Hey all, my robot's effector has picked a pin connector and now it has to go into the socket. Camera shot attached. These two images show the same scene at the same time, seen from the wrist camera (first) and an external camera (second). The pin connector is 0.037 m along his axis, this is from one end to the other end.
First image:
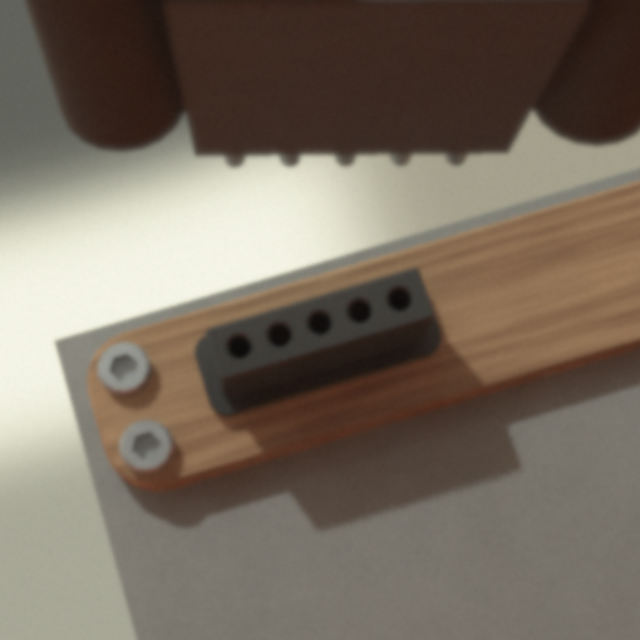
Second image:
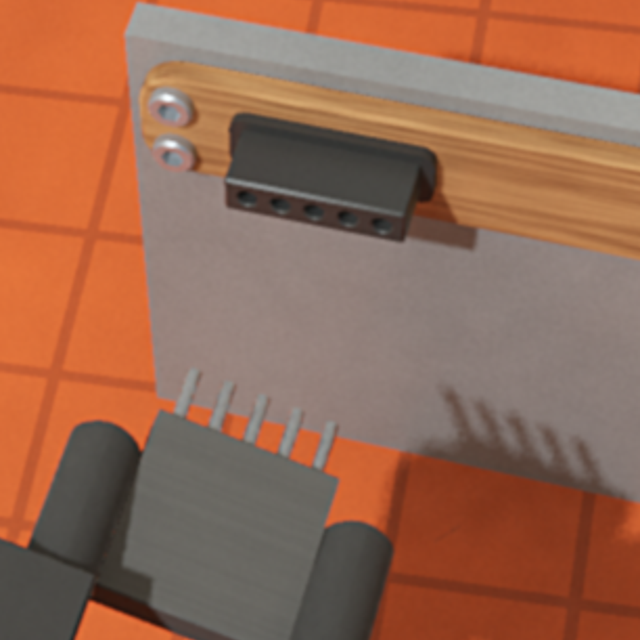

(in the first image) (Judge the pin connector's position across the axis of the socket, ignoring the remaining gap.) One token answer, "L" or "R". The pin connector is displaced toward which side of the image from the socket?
R

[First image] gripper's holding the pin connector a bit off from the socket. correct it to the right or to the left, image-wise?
to the left

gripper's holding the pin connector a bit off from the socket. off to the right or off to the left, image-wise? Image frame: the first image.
to the right

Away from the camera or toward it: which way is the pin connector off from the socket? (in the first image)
away

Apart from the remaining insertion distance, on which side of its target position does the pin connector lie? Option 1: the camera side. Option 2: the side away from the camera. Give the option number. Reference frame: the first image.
2

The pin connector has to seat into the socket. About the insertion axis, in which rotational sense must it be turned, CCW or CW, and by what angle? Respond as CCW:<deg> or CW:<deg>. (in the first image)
CCW:17

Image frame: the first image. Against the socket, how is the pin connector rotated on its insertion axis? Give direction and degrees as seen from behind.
Clockwise 17°

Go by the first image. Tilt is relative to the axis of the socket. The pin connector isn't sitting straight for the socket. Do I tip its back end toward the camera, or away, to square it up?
Away
